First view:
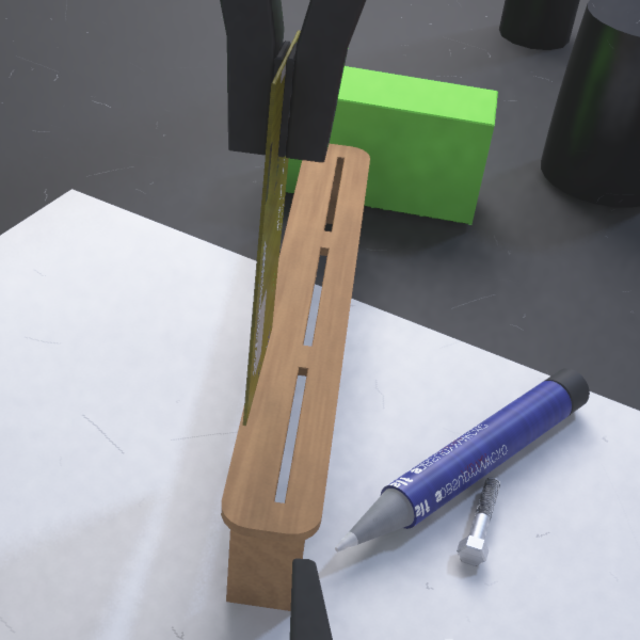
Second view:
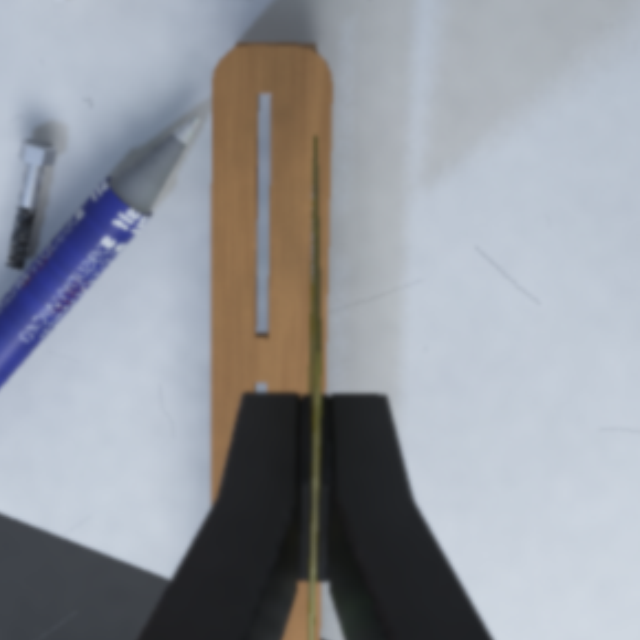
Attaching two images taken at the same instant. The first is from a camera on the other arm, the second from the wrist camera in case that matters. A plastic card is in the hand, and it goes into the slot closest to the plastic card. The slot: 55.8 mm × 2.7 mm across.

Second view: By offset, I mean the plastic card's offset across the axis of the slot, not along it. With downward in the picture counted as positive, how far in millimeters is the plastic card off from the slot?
+5 mm
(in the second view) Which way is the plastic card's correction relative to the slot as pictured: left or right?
Left
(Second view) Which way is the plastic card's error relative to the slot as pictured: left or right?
Right
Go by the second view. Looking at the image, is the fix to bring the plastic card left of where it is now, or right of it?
The fix is to bring it left.
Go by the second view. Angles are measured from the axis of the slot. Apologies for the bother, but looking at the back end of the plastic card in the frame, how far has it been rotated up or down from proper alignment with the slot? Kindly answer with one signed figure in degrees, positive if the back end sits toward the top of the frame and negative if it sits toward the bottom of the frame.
-9.9°
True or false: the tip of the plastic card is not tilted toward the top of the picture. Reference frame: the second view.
False
